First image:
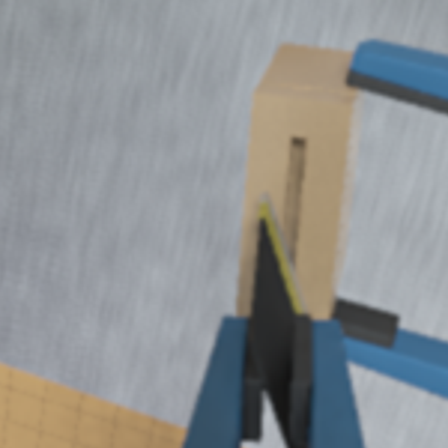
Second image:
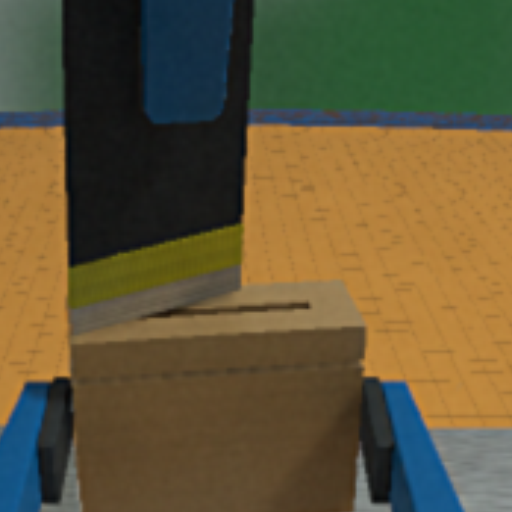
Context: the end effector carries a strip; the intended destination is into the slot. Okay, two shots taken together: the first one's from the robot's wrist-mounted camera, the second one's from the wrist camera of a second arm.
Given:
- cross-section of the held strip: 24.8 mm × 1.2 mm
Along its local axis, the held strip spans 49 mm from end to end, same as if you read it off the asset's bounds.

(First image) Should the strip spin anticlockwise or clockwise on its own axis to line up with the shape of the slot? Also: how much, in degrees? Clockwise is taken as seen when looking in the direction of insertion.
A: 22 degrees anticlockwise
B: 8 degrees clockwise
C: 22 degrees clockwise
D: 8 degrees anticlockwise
C
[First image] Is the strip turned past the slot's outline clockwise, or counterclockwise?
counterclockwise
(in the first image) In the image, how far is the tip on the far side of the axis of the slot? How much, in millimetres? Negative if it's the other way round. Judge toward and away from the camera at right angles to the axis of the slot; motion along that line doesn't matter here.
7.2
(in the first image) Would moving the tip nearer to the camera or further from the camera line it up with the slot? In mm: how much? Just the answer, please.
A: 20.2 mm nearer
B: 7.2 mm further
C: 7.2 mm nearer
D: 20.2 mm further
C
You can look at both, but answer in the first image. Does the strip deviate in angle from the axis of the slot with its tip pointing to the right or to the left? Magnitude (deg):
left, 6 degrees
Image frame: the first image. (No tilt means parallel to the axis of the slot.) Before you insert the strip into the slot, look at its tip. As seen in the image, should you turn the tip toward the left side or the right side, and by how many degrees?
The right side, 6 degrees
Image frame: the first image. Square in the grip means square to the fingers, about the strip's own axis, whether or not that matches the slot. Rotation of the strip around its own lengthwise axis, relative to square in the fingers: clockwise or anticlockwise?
anticlockwise
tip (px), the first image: [288, 264]
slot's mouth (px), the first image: [291, 218]
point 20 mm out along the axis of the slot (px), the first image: [271, 272]
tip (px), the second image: [157, 310]
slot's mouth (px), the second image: [212, 309]
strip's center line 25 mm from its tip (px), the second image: [159, 136]
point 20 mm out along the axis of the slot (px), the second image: [213, 167]
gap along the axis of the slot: 0.6 mm
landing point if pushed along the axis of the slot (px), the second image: [157, 314]
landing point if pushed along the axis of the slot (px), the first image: [288, 262]
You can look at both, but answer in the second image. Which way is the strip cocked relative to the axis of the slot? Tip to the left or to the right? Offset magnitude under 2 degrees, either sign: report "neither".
neither
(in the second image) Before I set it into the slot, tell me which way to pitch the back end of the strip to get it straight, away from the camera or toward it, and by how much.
Away from the camera by 7°
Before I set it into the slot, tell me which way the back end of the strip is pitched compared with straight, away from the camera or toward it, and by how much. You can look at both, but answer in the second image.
Toward the camera by 7°
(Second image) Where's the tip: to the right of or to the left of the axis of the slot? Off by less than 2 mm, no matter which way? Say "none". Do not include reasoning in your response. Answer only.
left
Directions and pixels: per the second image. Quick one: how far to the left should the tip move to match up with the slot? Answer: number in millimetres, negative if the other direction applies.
-7.3
